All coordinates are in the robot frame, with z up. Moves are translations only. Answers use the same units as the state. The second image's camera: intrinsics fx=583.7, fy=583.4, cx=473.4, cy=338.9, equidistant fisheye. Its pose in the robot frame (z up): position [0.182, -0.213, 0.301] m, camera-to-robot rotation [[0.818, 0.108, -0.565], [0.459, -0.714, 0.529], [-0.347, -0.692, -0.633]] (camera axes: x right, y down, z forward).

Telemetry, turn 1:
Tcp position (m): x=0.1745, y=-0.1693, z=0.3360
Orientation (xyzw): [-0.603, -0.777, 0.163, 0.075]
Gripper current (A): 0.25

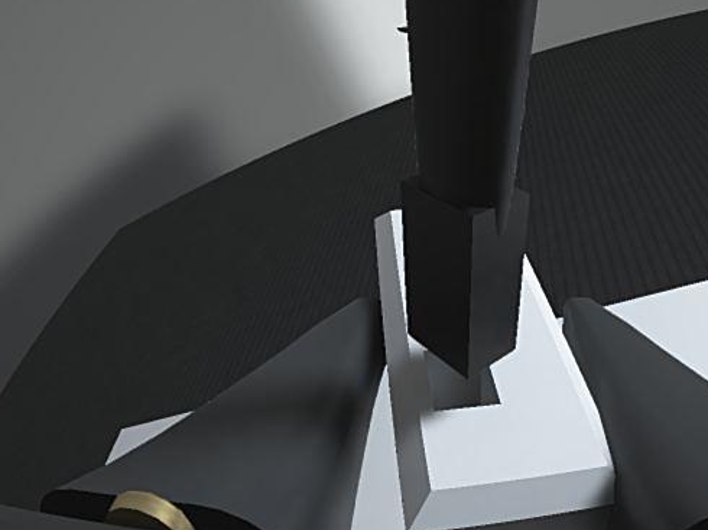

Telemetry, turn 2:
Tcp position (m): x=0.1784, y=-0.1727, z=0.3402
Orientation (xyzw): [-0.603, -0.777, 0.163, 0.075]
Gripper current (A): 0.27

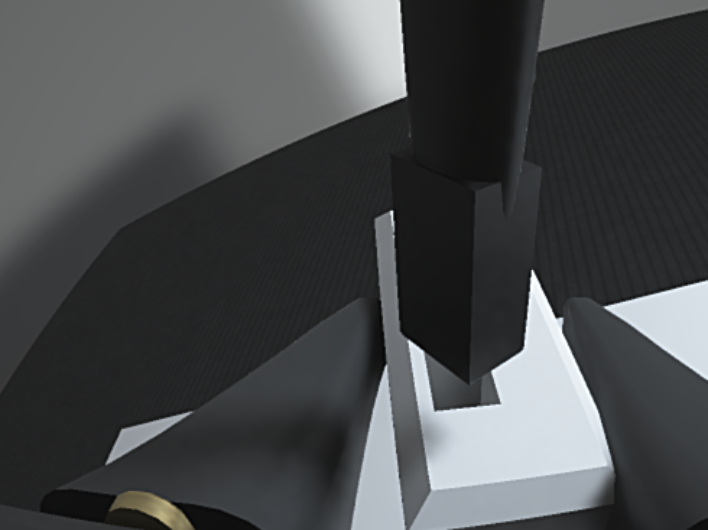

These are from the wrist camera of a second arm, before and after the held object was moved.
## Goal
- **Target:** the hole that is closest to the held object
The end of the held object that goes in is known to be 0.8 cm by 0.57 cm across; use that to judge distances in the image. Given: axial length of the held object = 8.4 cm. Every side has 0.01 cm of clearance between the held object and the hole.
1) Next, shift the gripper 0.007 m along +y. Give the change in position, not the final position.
x=0.0000, y=0.0070, z=0.0000
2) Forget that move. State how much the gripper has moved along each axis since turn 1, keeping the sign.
x=0.0039, y=-0.0034, z=0.0042
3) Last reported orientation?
[-0.603, -0.777, 0.163, 0.075]
